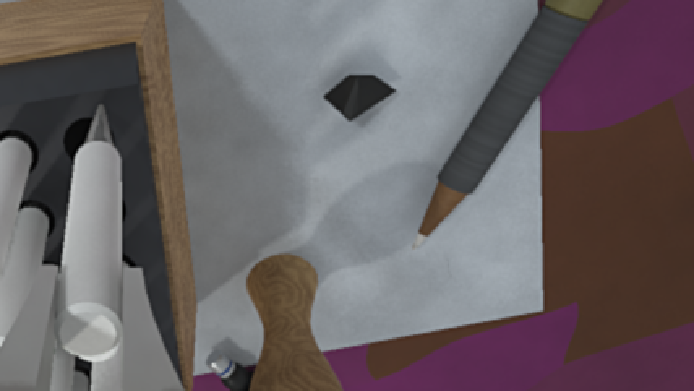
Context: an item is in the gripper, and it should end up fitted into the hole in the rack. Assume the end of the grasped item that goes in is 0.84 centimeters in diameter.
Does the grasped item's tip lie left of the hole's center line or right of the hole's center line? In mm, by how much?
2.5 mm right
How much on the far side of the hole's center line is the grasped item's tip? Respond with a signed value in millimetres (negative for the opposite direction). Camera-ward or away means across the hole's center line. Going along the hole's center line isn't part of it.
-10.3
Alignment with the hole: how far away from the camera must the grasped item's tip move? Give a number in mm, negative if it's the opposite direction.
10.3
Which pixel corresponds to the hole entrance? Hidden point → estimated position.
[89, 142]
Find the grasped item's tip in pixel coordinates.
[101, 107]
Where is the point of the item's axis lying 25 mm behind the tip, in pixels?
[99, 143]
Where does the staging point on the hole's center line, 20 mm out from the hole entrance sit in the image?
[85, 172]
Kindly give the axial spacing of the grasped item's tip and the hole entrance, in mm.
0.2
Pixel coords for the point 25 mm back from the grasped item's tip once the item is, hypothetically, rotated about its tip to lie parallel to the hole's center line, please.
[98, 143]
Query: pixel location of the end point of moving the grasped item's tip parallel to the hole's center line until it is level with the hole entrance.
[101, 107]
